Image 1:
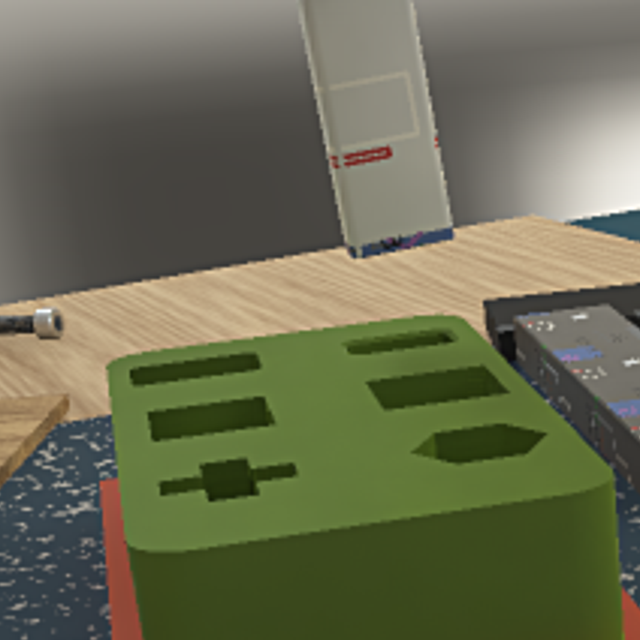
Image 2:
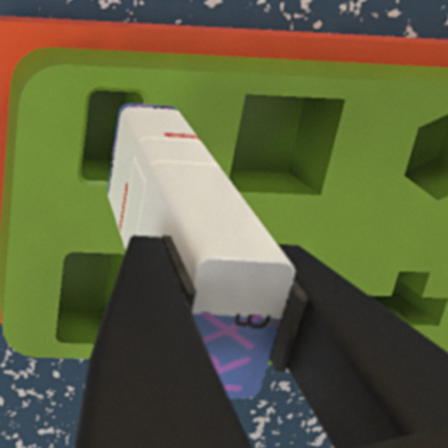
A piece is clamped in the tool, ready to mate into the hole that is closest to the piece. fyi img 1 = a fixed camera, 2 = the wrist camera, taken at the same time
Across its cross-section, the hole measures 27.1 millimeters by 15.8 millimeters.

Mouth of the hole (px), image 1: (400,341)
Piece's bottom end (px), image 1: (400,246)
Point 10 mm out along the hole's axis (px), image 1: (396,303)
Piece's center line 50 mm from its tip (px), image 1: (361,40)
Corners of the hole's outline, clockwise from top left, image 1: (344,342), (445,328), (456,341), (352,355)
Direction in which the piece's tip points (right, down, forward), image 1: [0.17, 0.91, 0.37]
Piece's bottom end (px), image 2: (141,154)
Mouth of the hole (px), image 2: (112,138)
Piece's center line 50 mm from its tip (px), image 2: (184,241)
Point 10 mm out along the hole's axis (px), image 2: (119,147)
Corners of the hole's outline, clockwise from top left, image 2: (90,90), (145,93), (132,183), (80,181)
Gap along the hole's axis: 25 mm
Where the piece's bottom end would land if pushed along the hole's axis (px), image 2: (121,130)
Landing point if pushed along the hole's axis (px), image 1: (410,342)
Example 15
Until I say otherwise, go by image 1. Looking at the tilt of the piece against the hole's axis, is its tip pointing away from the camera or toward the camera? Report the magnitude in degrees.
Toward, 2 degrees
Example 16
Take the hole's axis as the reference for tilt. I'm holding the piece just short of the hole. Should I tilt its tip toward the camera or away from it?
Away from the camera.
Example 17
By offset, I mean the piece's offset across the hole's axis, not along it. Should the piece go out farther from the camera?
Yes
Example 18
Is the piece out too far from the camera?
No
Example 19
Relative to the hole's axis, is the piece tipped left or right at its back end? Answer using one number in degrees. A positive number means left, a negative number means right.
5
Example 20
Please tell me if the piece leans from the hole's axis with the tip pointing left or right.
Right
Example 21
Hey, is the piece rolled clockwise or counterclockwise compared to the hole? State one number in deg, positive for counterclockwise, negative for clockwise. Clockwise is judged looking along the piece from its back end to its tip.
0
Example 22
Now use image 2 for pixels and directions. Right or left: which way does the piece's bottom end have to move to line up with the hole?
Left
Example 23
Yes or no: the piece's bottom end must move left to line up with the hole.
Yes
